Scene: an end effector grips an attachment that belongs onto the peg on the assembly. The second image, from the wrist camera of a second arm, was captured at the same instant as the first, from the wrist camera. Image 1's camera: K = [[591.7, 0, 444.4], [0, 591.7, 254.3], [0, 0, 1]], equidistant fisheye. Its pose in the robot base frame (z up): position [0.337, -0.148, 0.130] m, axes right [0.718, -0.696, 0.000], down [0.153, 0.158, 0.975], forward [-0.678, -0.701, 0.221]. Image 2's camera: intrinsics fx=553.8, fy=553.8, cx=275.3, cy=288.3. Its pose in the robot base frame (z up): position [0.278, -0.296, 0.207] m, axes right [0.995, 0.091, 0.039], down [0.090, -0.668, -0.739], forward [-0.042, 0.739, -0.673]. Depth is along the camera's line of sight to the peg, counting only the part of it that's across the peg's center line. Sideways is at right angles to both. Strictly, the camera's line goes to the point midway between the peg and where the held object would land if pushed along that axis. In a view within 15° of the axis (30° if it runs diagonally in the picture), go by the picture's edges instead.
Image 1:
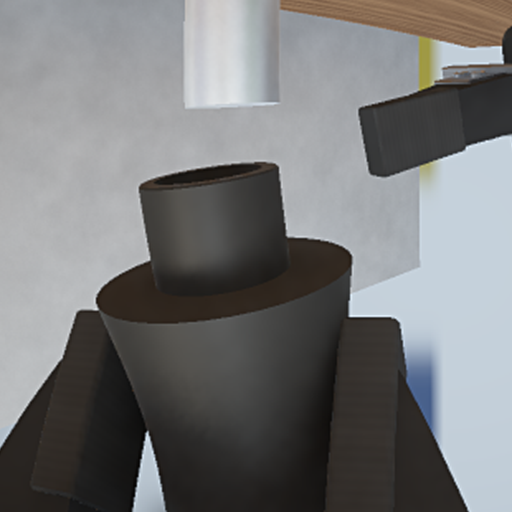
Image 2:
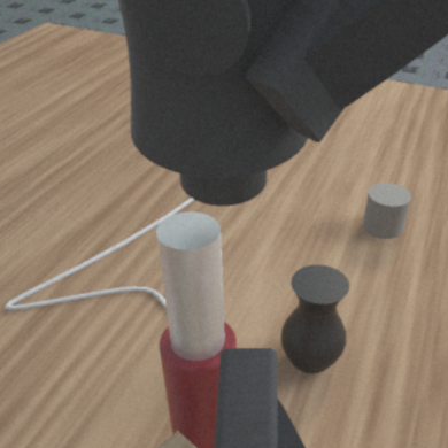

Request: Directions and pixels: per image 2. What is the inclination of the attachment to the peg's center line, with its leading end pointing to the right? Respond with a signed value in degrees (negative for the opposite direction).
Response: 1

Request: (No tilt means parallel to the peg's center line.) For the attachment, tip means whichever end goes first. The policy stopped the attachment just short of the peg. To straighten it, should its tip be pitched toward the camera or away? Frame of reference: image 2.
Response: Its tip should be pitched toward the camera.

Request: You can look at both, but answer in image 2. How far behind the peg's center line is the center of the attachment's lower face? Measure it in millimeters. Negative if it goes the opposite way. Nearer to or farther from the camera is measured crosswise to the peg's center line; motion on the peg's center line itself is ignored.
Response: 6.1

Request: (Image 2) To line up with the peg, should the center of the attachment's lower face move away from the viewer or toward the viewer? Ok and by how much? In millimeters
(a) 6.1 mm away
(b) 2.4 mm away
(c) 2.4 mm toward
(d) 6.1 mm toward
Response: d
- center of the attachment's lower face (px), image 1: [208, 173]
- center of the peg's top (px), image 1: [232, 105]
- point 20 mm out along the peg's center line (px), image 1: [237, 229]
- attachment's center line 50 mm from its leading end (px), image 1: [264, 467]
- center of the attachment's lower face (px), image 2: [223, 179]
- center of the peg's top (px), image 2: [188, 230]
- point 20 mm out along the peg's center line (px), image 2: [182, 155]
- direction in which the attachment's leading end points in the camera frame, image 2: [-0.03, 0.68, 0.73]
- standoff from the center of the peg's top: 10.0 mm
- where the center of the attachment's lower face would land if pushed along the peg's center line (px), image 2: [224, 214]
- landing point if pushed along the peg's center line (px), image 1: [205, 104]

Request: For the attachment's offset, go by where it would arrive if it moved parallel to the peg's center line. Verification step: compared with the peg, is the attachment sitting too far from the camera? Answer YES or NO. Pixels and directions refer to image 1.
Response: NO

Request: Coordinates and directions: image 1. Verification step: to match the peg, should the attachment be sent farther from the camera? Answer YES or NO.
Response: YES

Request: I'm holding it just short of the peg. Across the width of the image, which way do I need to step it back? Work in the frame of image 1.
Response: To the right.

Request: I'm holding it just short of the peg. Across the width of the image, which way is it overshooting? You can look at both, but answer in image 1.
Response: To the left.
